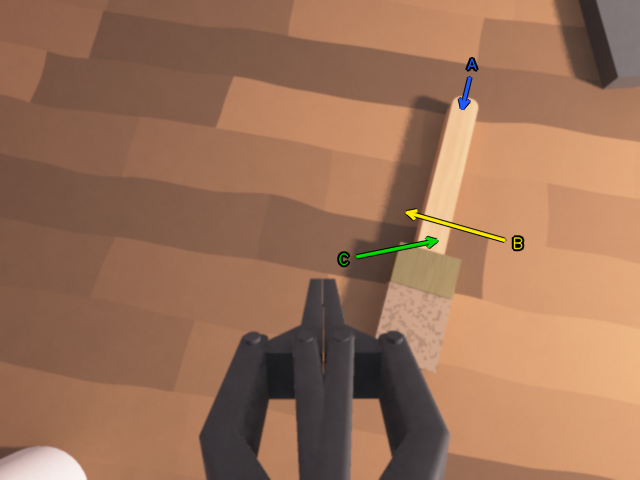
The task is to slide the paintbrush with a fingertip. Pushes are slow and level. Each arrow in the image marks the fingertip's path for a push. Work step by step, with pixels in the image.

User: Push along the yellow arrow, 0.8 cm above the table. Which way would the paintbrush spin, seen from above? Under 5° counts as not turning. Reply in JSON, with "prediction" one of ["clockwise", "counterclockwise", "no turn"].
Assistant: Center of mass: (429, 244)
Path: (504, 240) to (407, 212)
Looking along the push, its line passes 1.7 cm right of the center of mass.
Pushing on the right turns it counterclockwise.
Answer: {"prediction": "counterclockwise"}
